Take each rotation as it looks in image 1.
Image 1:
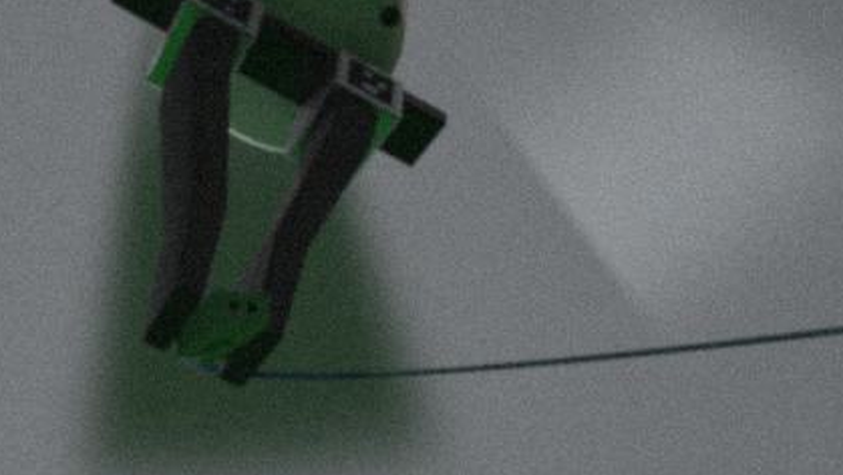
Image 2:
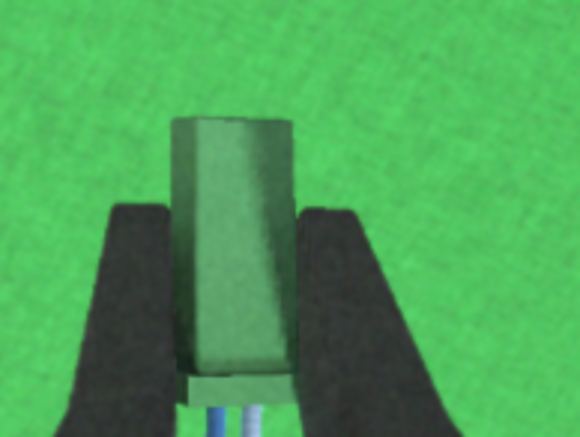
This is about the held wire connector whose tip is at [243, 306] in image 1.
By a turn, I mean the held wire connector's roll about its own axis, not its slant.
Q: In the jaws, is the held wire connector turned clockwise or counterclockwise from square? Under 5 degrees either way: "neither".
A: Counterclockwise
